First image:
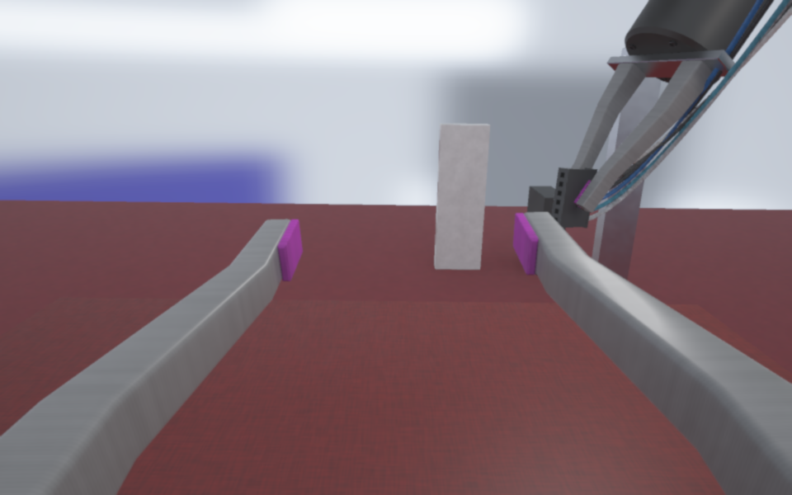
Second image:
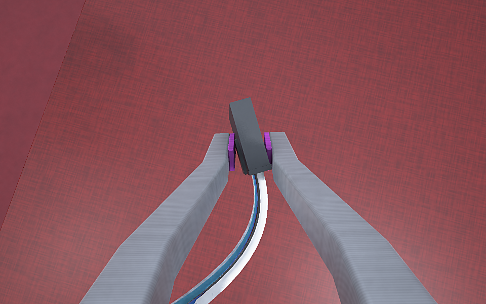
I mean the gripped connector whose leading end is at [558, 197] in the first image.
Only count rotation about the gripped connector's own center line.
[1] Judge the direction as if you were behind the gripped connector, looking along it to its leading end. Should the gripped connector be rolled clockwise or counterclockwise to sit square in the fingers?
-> counterclockwise
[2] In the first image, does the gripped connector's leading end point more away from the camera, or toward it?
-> toward
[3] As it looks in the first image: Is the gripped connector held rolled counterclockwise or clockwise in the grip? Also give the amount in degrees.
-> 4 degrees counterclockwise
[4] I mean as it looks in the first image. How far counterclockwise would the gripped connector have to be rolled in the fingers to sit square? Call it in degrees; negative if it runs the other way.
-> -4
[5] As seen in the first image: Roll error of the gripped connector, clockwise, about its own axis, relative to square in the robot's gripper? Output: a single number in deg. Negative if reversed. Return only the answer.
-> -4
